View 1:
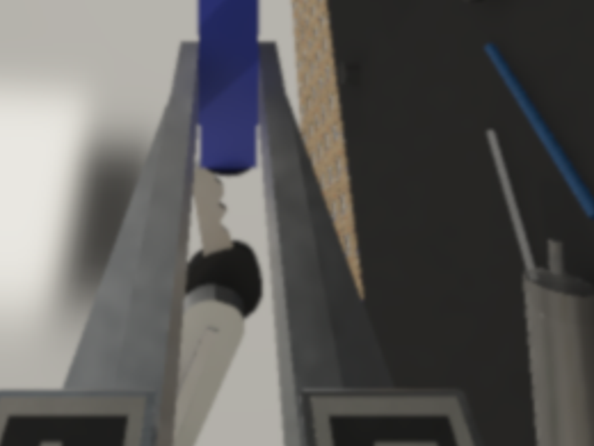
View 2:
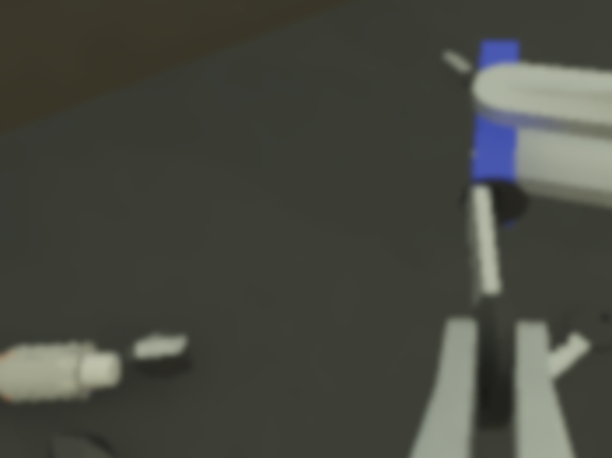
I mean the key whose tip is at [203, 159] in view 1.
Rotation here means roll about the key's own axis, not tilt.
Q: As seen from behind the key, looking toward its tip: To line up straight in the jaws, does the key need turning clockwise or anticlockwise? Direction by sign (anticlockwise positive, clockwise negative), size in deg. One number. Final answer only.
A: 13
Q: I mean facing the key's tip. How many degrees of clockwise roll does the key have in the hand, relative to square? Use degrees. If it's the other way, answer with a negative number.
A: -13
